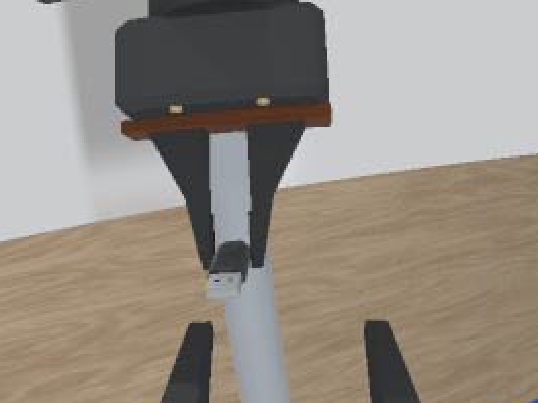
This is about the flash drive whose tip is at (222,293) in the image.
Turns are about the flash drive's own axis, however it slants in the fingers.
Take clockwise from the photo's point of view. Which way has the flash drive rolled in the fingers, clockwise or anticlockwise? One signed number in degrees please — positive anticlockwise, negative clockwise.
0
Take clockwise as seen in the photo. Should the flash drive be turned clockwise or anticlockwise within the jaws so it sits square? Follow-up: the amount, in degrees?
0°
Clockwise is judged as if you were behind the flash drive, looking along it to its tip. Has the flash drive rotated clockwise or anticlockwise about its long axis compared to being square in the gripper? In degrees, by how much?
0°
